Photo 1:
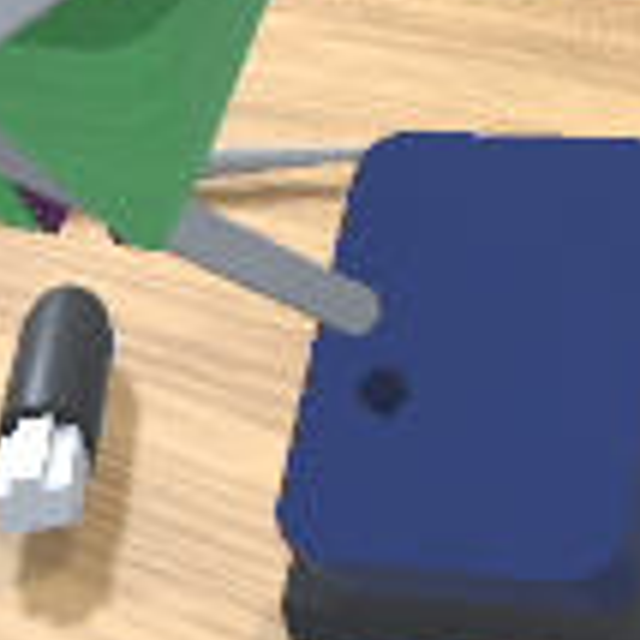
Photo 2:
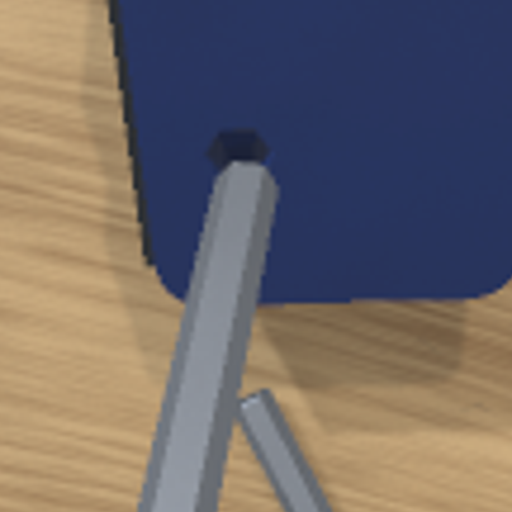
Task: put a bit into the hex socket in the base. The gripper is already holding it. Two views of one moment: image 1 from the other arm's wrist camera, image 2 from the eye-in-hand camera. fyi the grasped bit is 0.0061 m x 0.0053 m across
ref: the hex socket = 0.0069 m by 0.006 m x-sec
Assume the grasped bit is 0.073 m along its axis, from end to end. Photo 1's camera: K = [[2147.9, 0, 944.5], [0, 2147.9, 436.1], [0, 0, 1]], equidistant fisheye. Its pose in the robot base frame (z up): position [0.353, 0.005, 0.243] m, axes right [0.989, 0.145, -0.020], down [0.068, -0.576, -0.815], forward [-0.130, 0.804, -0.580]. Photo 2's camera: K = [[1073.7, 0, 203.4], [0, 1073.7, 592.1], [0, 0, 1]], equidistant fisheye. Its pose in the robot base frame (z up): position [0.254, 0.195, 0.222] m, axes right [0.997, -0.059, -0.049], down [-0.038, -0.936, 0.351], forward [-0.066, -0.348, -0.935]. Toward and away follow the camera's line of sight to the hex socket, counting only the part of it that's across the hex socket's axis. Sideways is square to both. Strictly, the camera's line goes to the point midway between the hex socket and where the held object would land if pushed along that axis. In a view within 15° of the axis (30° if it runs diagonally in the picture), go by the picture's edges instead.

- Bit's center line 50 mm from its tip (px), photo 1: (95,186)
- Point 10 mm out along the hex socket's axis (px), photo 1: (353,360)
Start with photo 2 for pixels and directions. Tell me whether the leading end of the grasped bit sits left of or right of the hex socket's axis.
Right
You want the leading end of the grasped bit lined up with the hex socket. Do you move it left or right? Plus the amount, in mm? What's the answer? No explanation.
Left, 1 mm
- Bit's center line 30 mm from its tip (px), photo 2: (193,431)
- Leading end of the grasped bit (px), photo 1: (360,312)
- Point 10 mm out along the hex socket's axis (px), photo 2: (240,204)
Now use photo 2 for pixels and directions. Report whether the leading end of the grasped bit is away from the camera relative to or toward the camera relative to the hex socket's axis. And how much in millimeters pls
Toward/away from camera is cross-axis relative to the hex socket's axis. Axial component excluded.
Toward, 5 mm
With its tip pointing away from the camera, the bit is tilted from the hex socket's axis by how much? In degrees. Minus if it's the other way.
-10
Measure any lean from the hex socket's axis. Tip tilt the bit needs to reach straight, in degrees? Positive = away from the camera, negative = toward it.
+10°
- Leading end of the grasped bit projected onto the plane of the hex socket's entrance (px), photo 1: (396,356)
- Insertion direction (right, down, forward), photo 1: [0.10, 0.36, 0.93]
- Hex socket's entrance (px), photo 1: (381,392)
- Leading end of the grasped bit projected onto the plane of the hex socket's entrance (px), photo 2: (244,117)
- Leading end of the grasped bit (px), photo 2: (247,180)
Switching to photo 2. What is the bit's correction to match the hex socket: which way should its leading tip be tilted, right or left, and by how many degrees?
Left, 10 degrees
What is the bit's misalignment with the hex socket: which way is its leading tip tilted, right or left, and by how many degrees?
Right, 10 degrees
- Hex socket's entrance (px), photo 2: (238,155)
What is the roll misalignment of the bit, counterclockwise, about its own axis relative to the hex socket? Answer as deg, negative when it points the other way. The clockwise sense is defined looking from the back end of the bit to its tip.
-7
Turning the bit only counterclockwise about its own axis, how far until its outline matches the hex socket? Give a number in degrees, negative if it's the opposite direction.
7
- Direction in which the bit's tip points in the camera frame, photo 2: [0.17, -0.89, 0.41]
